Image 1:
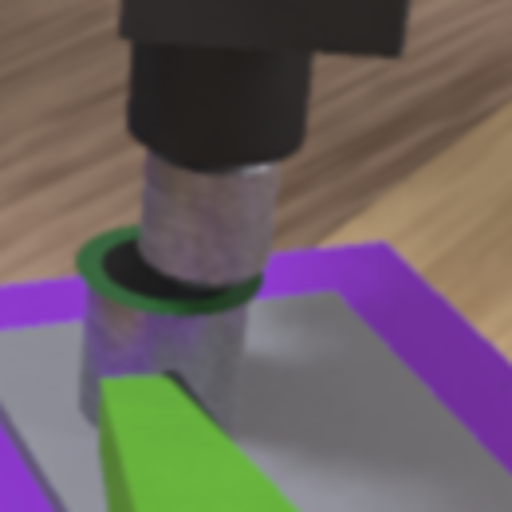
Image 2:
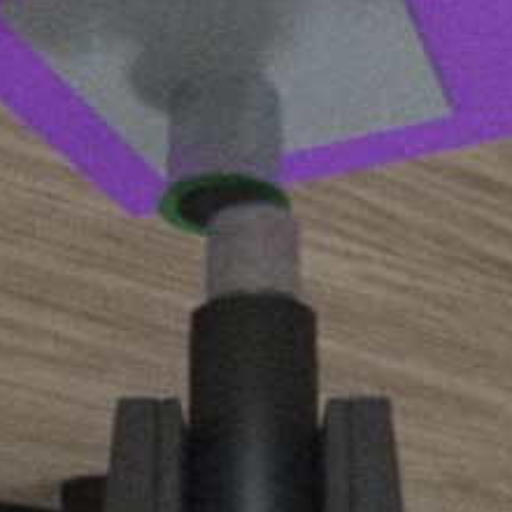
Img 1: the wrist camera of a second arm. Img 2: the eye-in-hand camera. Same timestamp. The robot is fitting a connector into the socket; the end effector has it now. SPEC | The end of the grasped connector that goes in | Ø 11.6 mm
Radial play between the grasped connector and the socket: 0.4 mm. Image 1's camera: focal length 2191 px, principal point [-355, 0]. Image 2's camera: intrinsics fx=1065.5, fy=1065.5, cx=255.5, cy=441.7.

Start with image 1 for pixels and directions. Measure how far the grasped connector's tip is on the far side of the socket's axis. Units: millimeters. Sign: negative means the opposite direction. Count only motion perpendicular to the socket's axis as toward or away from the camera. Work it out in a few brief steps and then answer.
Image 1: tip at [202, 267], socket at [168, 268]
Image 2: tip at [253, 215], socket at [224, 208]
Let g be the gap along the axis, d the offset away from image 1's camera, and s the offset to the right in image 1
s ≈ 3.0 mm
In image 1 it looks 0.4 mm out along the axis: 0.87 g + 0.49 d = 0.4
In image 2 it looks 3.6 mm across the axis (right is positive): -1.0 d + 0.02 s = 3.6
Solving: g = 2.5 mm, d = -3.5 mm
Answer: -3.5
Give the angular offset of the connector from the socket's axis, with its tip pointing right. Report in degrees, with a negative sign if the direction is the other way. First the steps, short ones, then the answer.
Tip at [202, 267]
20 mm back along its center line: [220, 66]
If it were straight, that would be at [220, 66]
The difference has a component of 0.1 px right
At about 11.86 px/mm, that's 0.1 / 11.86 = 0.0 mm
Its rear end leans asin(0.0 / 20) = 0° that way
Answer: 0
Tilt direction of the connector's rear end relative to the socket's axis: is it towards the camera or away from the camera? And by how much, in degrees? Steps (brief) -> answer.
Tip at [202, 267]
20 mm back along its center line: [220, 66]
If it were straight, that would be at [220, 66]
The difference has a component of 0.1 px away from the camera
At about 4.63 px/mm, that's 0.1 / 4.63 = 0.0 mm
Its rear end leans asin(0.0 / 20) = 0° that way
Answer: 0°
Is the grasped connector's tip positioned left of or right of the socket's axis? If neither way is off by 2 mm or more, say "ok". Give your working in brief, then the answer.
Tip at [202, 267], socket at [168, 268]
Gap along the axis ≈ 2.5 mm
Pushed straight in, it lands at [200, 291]
Its miss has a component of 33.2 px right
Scale that way ≈ 11.22 px/mm
Offset = 33.2 / 11.22 = 3.0 mm
Answer: Right
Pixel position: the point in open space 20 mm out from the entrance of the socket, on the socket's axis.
[184, 72]
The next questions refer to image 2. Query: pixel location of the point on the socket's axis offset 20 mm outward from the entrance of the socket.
[223, 355]
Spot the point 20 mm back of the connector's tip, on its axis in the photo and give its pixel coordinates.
[253, 366]
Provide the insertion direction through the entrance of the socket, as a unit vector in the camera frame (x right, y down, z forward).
[0.00, -0.96, 0.27]
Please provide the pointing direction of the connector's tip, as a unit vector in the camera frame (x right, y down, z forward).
[0.00, -0.96, 0.27]
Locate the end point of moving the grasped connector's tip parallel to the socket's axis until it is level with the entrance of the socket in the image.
[253, 197]
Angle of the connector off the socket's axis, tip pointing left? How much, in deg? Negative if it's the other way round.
0
